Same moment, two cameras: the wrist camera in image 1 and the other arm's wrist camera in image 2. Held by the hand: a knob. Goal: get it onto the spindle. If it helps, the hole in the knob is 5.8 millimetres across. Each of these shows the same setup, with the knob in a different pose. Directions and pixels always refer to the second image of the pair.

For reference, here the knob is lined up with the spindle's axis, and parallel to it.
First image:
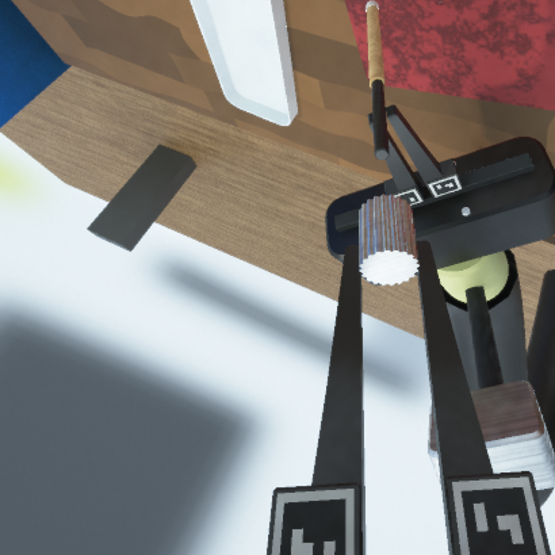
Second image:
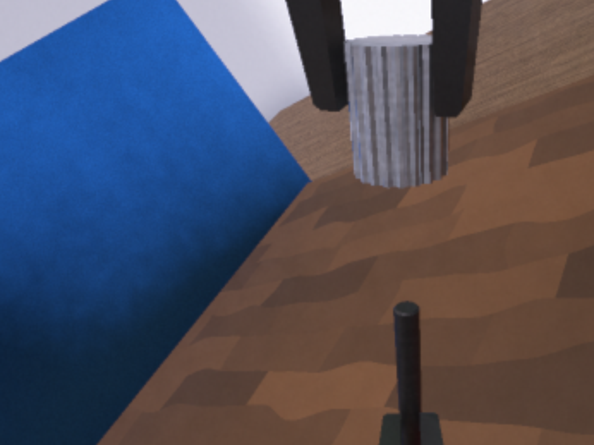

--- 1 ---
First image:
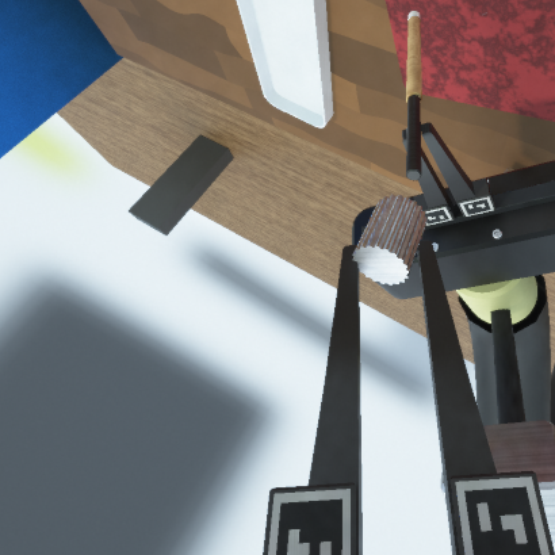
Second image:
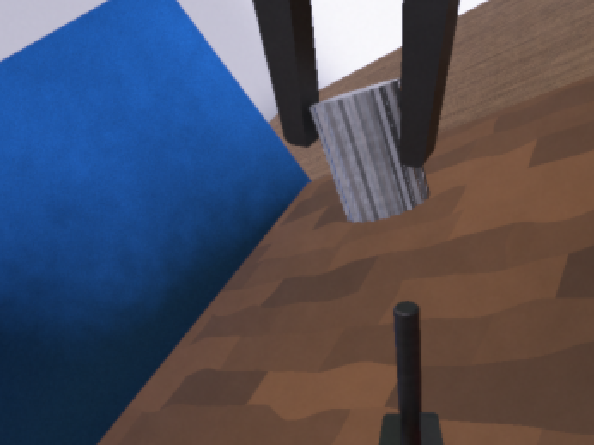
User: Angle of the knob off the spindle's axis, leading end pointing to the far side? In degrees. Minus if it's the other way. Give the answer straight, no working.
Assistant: -7

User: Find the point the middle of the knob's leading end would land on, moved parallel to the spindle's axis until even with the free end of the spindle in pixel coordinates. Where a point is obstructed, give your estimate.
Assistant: [393, 298]

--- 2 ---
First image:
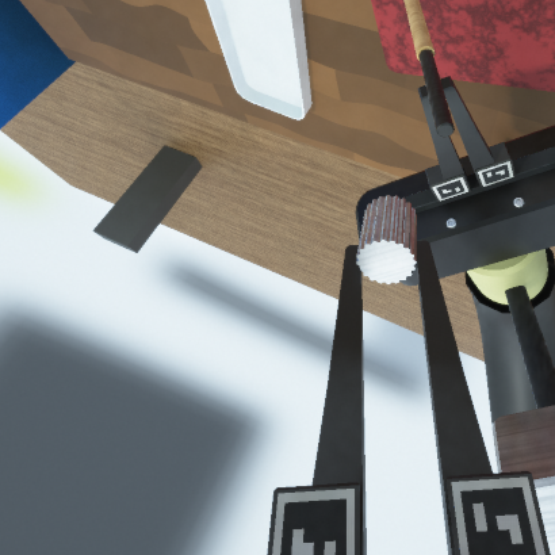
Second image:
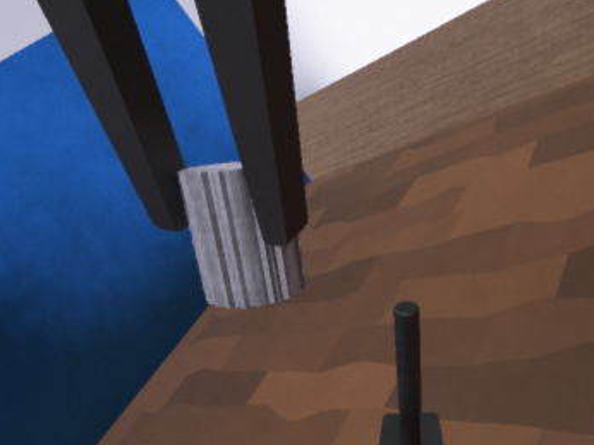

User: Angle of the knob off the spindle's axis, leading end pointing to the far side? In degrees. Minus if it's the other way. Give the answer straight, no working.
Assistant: -12

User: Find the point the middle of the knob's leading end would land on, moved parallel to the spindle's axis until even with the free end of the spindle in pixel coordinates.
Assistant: [271, 353]

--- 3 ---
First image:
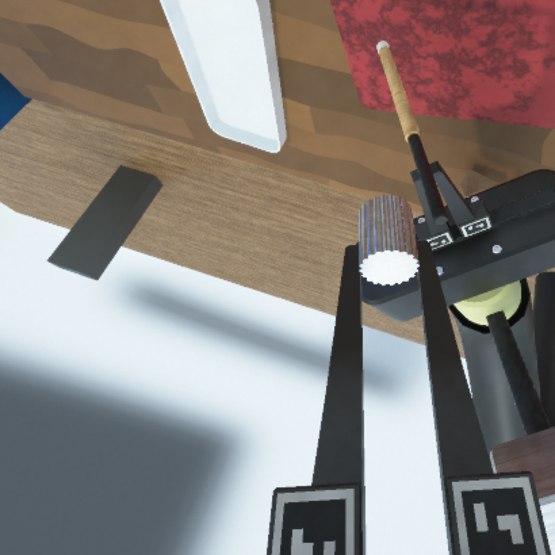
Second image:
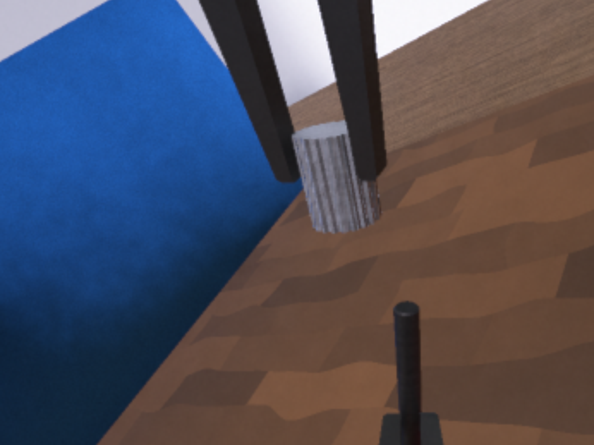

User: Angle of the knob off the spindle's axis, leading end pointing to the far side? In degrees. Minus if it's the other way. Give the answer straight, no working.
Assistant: -3

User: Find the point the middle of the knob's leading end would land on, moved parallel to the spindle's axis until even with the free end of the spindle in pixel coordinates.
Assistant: [350, 254]

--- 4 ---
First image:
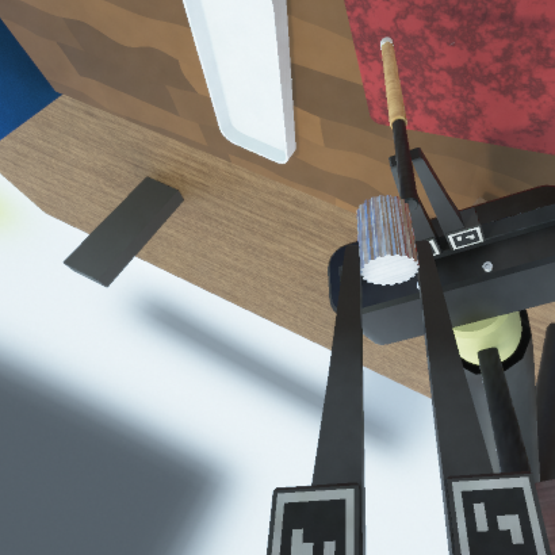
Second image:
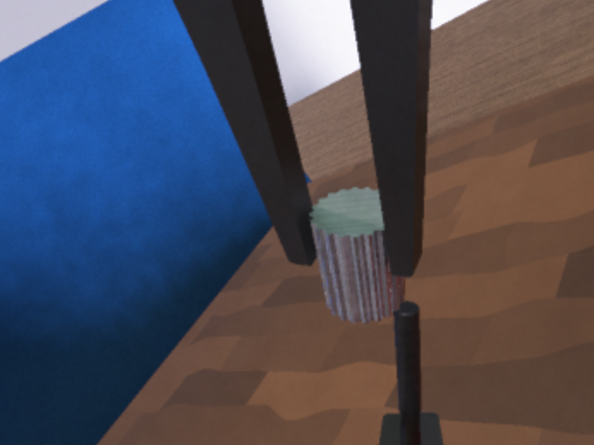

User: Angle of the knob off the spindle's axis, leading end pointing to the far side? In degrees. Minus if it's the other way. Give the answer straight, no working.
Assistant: 10

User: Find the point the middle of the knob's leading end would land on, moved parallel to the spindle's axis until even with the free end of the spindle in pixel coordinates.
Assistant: [366, 302]

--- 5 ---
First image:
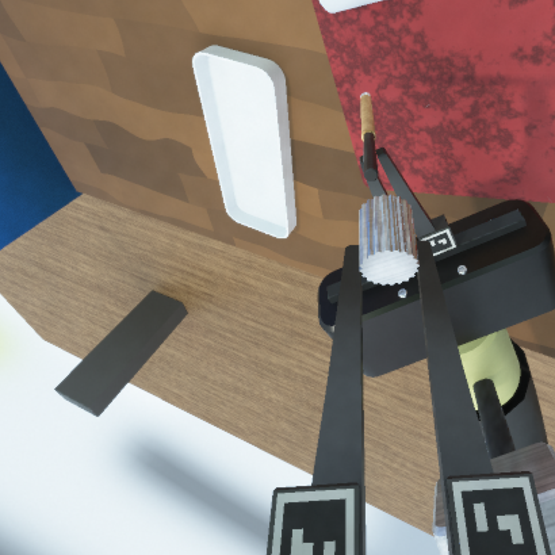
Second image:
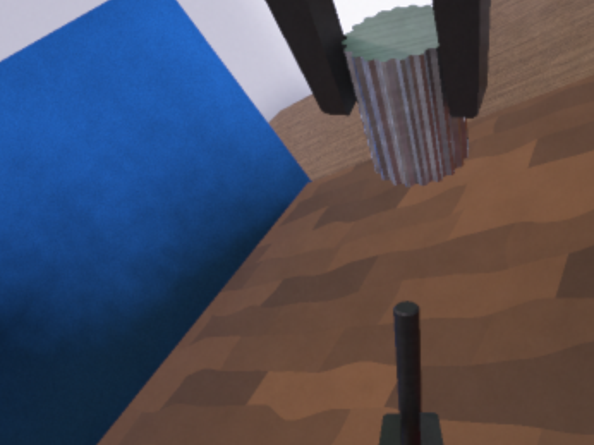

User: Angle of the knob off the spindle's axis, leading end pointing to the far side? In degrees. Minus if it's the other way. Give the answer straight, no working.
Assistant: 19

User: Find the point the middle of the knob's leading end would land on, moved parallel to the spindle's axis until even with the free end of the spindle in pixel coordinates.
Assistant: [423, 309]
